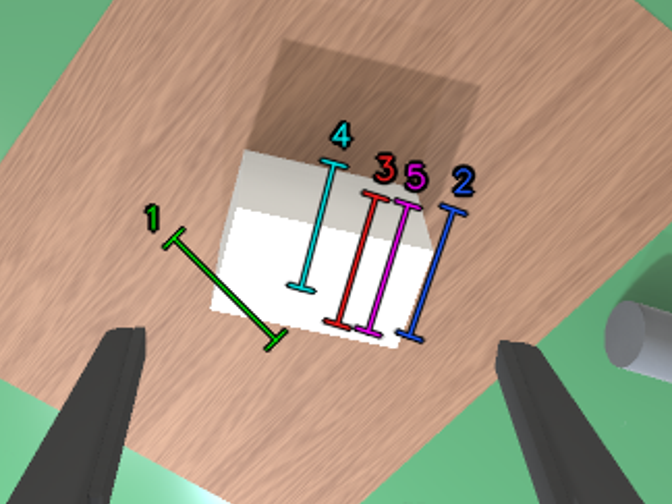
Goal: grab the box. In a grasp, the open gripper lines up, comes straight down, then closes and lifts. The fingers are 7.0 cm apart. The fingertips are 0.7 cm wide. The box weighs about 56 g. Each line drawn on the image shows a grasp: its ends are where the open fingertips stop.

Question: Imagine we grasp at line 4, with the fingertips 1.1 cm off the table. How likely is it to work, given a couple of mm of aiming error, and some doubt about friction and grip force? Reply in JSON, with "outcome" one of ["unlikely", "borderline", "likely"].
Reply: {"outcome": "likely"}
